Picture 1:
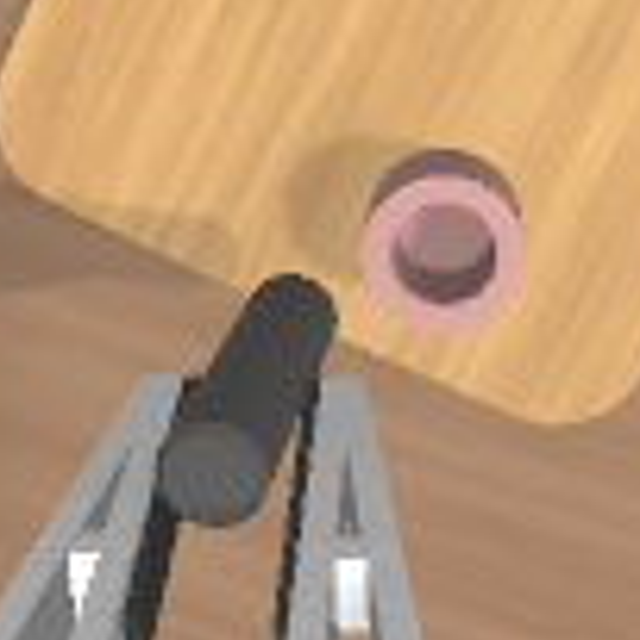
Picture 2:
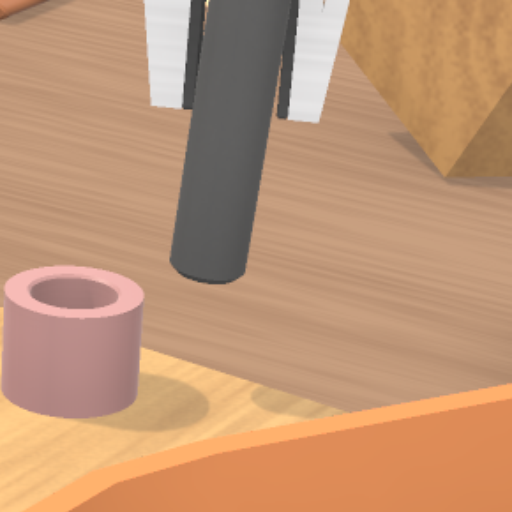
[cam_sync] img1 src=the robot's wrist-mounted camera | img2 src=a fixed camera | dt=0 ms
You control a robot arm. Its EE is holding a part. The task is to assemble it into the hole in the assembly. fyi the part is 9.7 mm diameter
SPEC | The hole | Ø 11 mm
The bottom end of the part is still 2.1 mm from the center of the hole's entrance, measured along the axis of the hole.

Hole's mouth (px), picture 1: (444, 255)
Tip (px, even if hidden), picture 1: (293, 314)
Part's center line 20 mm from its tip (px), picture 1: (259, 379)
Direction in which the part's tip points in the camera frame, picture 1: [0.09, -0.22, 0.97]
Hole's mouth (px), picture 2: (74, 291)
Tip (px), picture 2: (206, 272)
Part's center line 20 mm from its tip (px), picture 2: (230, 120)
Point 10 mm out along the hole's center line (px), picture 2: (78, 215)
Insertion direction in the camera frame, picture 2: [-0.09, 0.89, 0.44]
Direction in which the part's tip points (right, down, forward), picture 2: [-0.16, 0.88, 0.44]
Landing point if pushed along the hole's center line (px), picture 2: (205, 287)
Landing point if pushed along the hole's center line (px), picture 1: (294, 308)
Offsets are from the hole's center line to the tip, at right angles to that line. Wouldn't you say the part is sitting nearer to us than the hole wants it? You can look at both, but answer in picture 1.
No
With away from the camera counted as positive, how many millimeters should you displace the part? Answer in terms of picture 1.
-8.2 mm
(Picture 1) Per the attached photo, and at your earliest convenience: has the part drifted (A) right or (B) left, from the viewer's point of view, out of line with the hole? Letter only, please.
B
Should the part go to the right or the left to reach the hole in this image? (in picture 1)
The right
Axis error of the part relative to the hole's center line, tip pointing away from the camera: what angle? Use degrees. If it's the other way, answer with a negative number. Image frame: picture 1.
-0.6
